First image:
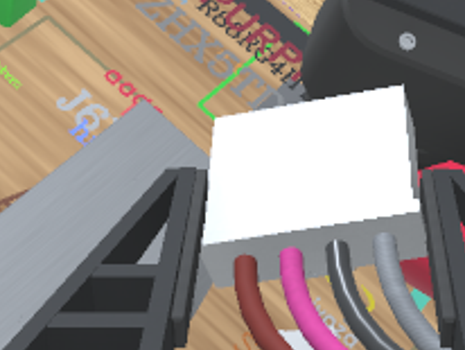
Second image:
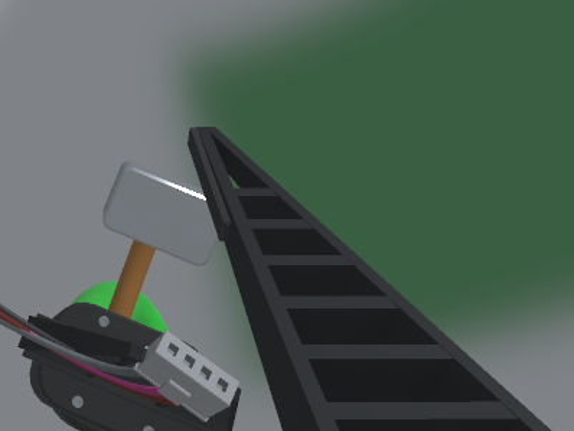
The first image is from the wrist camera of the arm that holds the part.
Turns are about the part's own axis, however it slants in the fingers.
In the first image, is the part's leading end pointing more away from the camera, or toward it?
Away

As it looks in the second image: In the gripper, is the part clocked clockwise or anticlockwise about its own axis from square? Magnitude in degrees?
14 deg clockwise

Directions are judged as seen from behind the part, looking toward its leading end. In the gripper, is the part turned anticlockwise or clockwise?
Anticlockwise

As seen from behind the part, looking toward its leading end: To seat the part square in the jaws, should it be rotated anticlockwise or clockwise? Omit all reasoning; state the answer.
Clockwise

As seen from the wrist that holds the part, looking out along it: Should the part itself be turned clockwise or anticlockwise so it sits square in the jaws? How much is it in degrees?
14 deg clockwise
